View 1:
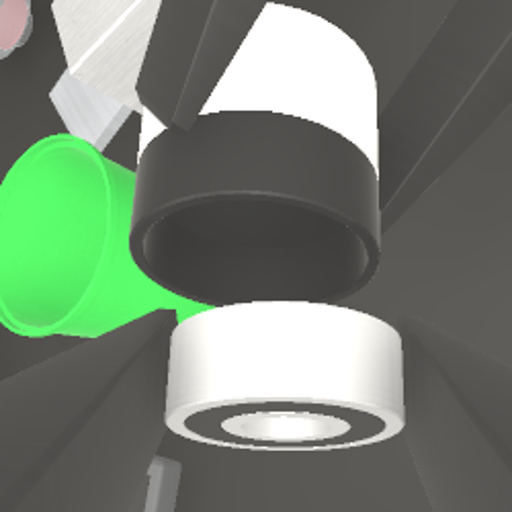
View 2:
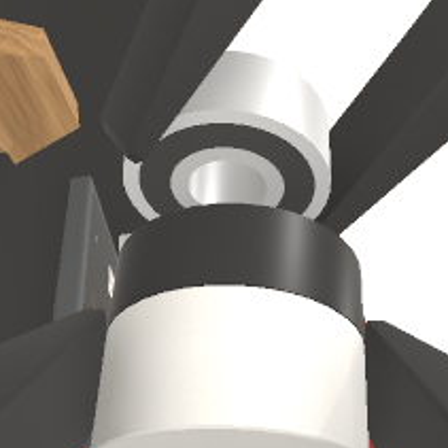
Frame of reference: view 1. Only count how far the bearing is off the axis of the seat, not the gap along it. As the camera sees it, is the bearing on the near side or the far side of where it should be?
the near side

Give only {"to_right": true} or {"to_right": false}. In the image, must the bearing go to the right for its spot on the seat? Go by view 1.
{"to_right": false}

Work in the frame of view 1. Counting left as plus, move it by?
6 mm

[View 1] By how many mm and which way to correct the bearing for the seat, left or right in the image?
6 mm left
